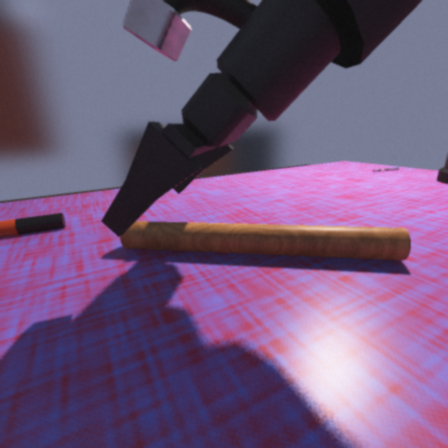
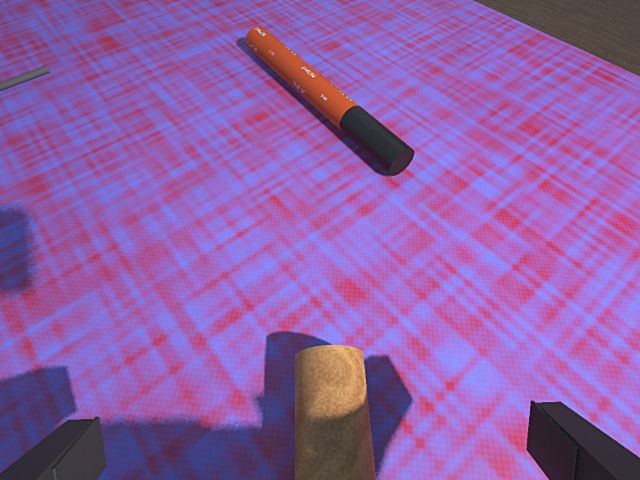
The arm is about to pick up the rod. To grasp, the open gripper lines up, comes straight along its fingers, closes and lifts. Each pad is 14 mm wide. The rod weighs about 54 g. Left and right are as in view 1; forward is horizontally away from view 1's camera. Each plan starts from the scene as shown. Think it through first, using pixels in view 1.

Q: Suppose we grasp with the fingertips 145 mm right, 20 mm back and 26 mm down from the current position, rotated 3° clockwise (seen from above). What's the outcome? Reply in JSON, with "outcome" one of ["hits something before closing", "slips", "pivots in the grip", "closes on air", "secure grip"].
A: Open fingertips: (364, 274) and (334, 217)
Their height above the table: 14 mm
Way in: clear.
The fingers overlap it by 19 mm from their tips.
Width at the pads: 23 mm
Once gripped, the pads press on it head-on.
Weight: about 54 g
Center of mass: (253, 238)
The pads can hold that.
Answer: {"outcome": "secure grip"}

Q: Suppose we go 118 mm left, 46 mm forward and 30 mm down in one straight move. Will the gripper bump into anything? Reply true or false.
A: Path of the gripper's tip: (150, 203) to (47, 224)
Height above the table: 40 mm to 10 mm
Nothing is in the way.
Answer: false

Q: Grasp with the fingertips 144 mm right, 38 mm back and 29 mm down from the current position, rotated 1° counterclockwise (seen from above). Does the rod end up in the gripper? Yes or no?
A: Open fingertips: (386, 298) and (336, 226)
Their height above the table: 12 mm
Way in: clear.
The fingers overlap it by 23 mm from their tips.
Width at the pads: 24 mm
Once gripped, the pads press on it about 5° from head-on.
Weight: about 54 g
Center of mass: (253, 238)
The pads can hold that.
Answer: Yes

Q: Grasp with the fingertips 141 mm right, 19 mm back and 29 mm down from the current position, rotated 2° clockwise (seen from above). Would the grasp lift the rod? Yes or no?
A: Open fingertips: (356, 278) and (328, 220)
Their height above the table: 11 mm
Way in: clear.
The fingers overlap it by 24 mm from their tips.
Width at the pads: 23 mm
Once gripped, the pads press on it head-on.
Weight: about 54 g
Center of mass: (253, 238)
The pads can hold that.
Answer: Yes

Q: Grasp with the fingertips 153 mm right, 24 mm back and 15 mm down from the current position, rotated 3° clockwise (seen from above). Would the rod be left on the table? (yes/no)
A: Open fingertips: (385, 259) and (346, 206)
Their height above the table: 25 mm
Way in: clear.
The fingers overlap it by 4 mm from their tips.
They meet a corner or a slope.
That's too steep for friction to hold.
Answer: yes
